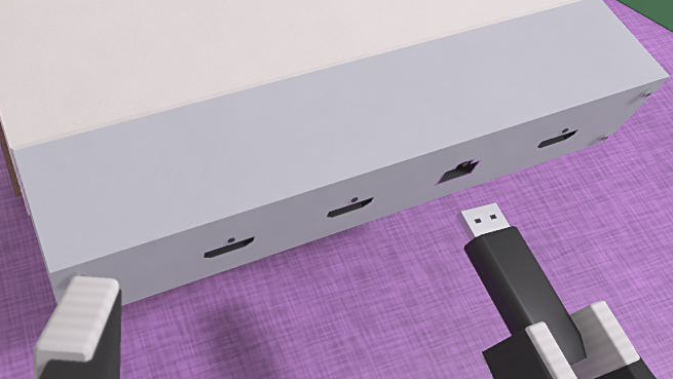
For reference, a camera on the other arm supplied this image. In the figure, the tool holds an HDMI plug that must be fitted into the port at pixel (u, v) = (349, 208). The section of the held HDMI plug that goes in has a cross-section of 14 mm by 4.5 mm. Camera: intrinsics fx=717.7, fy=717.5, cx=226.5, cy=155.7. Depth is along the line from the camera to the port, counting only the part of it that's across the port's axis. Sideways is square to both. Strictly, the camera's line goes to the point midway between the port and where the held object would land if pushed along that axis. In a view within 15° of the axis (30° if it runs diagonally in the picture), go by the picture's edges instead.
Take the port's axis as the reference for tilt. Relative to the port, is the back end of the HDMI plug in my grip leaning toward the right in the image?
No
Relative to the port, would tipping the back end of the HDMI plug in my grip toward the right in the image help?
Yes
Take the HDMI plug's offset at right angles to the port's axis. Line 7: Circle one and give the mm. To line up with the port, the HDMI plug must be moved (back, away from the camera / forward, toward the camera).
Forward, toward the camera, 30 mm
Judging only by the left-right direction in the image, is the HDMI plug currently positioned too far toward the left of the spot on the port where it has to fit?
No
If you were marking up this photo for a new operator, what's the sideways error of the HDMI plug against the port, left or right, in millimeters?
Right, 30 mm
